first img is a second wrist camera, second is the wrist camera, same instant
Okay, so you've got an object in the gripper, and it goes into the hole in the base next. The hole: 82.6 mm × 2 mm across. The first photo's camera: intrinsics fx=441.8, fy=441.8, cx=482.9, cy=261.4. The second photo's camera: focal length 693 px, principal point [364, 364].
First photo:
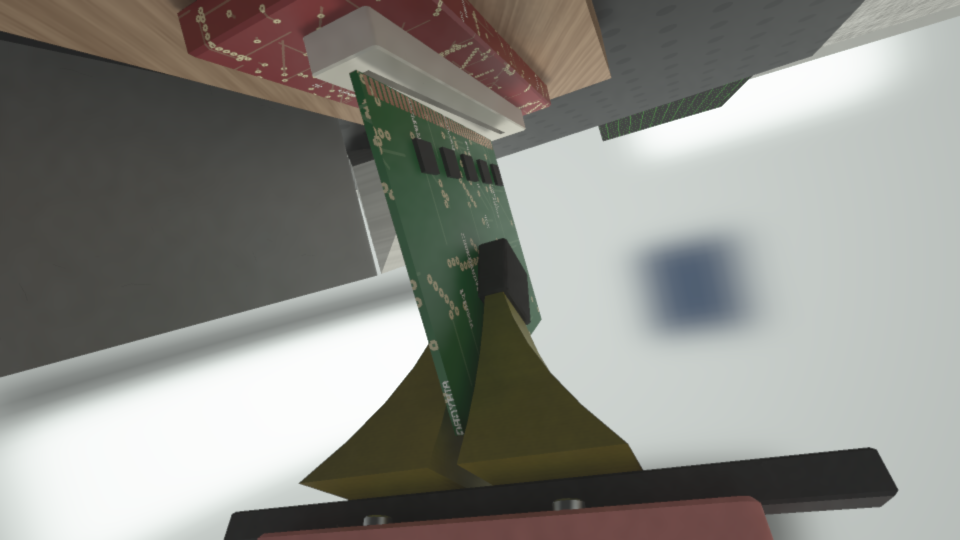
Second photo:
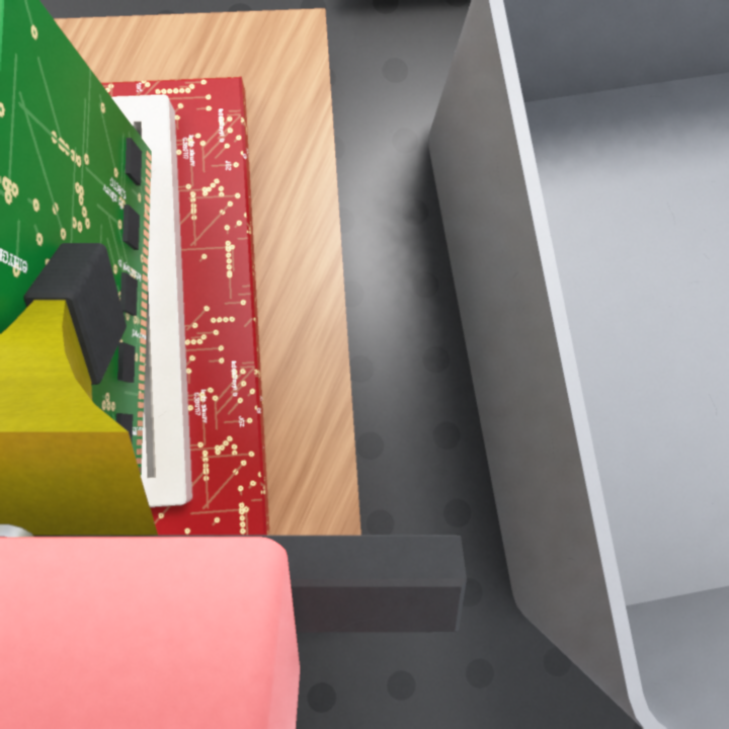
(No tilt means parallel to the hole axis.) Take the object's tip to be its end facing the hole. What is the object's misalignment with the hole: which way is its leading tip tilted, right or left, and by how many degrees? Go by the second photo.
Right, 3 degrees
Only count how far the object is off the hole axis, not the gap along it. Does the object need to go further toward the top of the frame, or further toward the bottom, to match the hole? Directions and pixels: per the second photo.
Further toward the top
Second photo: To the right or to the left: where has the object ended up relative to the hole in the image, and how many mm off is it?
To the right, 0.7 mm
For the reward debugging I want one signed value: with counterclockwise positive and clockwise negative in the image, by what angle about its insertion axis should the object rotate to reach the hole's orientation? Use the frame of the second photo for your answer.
4°
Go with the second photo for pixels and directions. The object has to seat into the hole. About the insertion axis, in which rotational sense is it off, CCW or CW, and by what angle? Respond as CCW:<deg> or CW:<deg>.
CW:4
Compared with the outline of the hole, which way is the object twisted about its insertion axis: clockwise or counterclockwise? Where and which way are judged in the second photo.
It's twisted clockwise.
